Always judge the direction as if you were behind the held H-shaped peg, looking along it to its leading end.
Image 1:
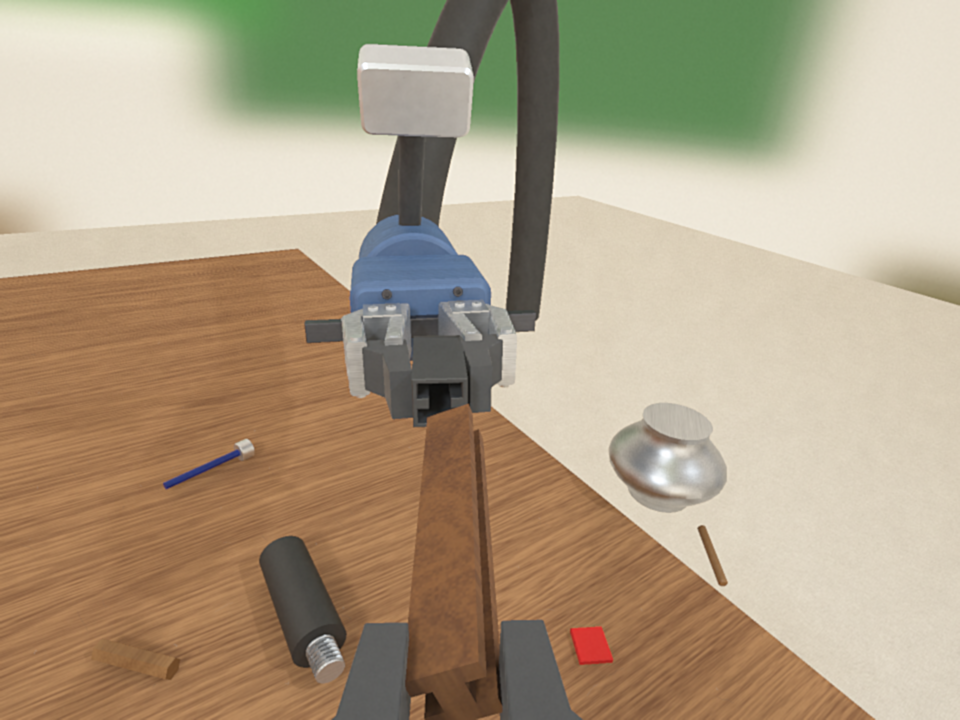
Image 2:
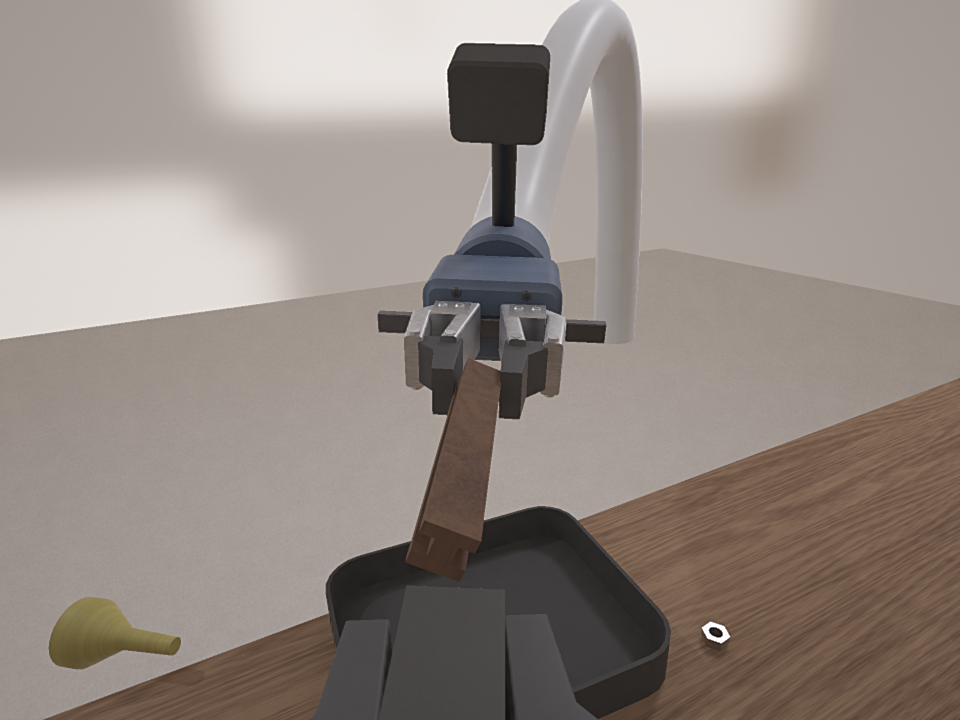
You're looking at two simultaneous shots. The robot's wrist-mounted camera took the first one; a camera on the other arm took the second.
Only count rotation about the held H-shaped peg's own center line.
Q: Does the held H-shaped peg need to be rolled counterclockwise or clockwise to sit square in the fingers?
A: Clockwise
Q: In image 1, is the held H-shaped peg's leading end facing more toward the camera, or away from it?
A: Away
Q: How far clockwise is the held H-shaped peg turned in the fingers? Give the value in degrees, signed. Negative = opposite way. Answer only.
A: -21
